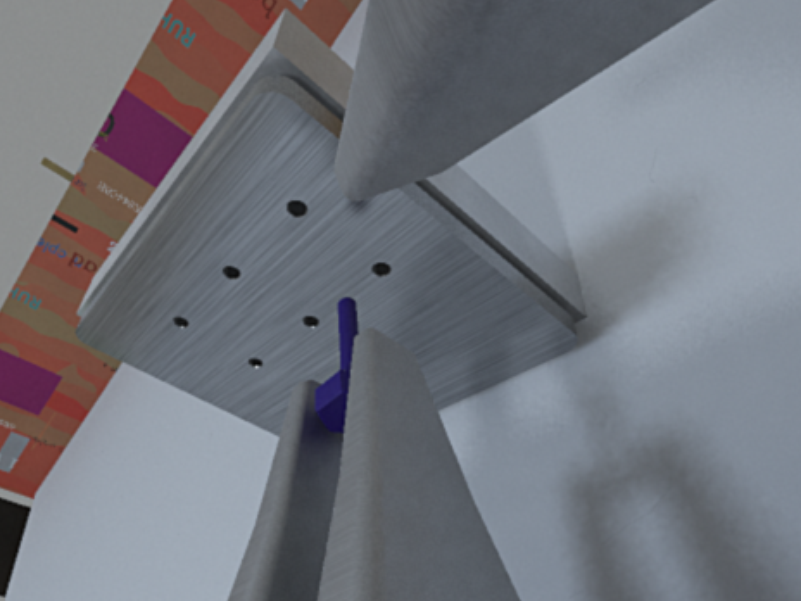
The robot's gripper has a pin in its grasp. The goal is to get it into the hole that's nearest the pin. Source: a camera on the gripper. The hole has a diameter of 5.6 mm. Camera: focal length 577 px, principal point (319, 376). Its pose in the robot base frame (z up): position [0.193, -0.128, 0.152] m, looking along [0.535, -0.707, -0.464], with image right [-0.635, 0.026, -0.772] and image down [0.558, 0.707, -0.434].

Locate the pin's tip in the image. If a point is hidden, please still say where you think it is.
(346, 304)
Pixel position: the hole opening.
(381, 269)
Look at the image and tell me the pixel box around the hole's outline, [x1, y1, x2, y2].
[372, 262, 390, 276]
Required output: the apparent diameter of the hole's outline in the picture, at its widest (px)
19
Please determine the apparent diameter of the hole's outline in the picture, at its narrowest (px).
13
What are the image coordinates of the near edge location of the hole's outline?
(382, 262)
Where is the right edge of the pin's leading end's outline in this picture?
(356, 304)
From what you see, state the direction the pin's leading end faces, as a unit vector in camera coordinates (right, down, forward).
[-0.01, -0.75, 0.66]
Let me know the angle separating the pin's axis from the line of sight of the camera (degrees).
41
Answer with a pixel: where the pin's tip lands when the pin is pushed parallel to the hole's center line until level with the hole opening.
(353, 251)
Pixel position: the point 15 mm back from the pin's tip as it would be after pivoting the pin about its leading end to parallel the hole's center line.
(341, 347)
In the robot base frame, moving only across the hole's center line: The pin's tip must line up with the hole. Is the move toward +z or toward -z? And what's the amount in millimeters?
11 mm -z
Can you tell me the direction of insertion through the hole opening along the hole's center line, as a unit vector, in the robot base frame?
[-0.22, -0.98, 0.00]
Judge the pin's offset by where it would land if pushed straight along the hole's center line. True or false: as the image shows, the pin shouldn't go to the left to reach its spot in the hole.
True
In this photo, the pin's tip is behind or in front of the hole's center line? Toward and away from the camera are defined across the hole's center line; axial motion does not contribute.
In front
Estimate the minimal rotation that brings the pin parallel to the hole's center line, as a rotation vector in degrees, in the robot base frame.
[1, 0, -9]
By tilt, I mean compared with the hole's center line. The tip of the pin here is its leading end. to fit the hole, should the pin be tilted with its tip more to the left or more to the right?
right
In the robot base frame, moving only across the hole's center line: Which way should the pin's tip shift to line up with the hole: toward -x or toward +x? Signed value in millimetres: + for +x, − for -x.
-1
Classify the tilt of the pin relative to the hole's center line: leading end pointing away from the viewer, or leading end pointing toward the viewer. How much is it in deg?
6° away
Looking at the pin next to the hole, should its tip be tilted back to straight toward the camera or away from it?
Its tip should be tilted back toward the camera.
